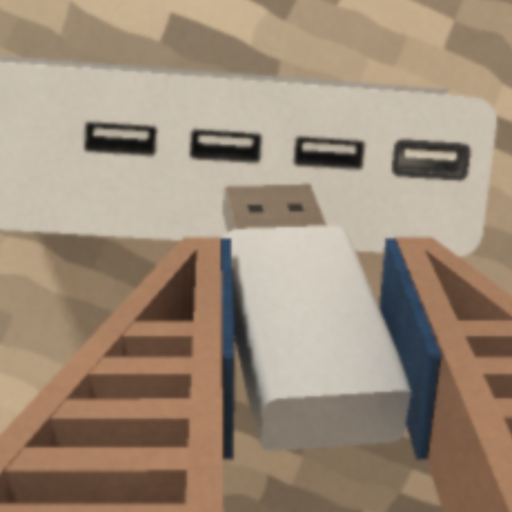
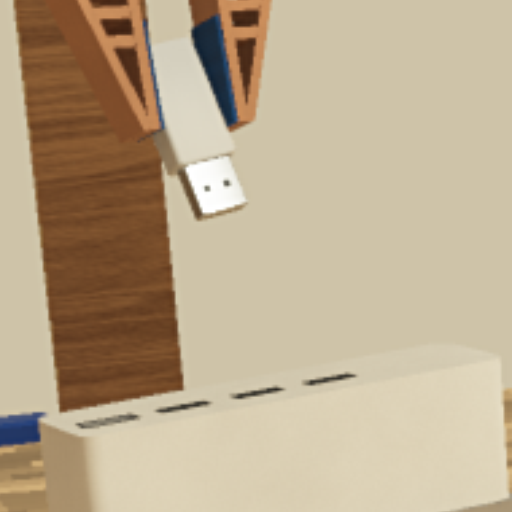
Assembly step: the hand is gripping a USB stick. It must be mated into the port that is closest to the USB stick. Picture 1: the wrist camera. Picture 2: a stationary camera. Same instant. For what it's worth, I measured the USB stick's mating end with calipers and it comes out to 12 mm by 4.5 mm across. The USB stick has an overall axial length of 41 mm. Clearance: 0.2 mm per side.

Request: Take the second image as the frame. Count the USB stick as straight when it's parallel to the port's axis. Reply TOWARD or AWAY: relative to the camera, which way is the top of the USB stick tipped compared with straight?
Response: AWAY

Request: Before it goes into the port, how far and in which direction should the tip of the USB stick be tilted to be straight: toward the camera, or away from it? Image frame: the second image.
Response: 21° away from the camera

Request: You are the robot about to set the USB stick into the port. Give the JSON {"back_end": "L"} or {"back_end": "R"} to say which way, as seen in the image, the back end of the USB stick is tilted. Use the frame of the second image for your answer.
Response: {"back_end": "L"}

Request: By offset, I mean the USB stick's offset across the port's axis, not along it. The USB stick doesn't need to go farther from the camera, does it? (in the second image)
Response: No, it doesn't.

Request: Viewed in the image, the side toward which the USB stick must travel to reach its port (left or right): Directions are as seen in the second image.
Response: Right
